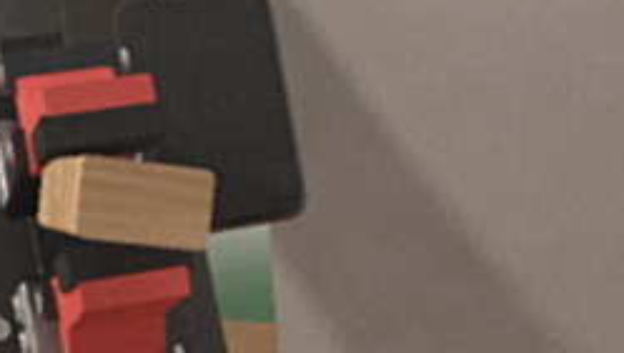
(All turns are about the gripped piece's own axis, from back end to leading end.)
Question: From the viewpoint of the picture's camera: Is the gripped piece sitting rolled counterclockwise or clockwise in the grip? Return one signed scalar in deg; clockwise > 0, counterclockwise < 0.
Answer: 16
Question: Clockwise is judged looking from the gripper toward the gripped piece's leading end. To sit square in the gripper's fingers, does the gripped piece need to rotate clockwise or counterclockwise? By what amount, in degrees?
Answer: Clockwise, 16 deg
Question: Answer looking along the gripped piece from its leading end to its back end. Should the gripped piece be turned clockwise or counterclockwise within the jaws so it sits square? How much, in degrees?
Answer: Counterclockwise, 16 deg
